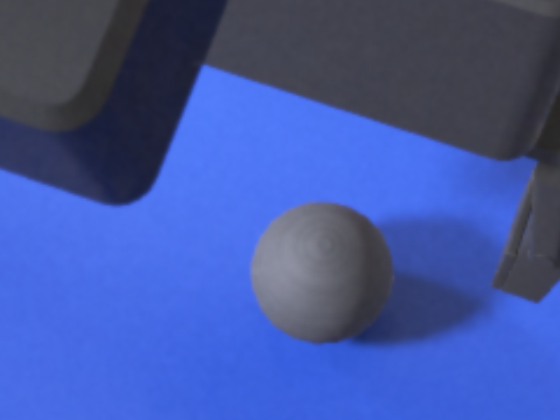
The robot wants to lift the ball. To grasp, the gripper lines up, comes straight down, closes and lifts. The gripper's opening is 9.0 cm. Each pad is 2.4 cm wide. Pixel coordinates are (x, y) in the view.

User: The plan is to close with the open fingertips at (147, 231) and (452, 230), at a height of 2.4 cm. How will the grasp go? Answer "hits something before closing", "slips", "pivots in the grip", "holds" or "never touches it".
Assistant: holds
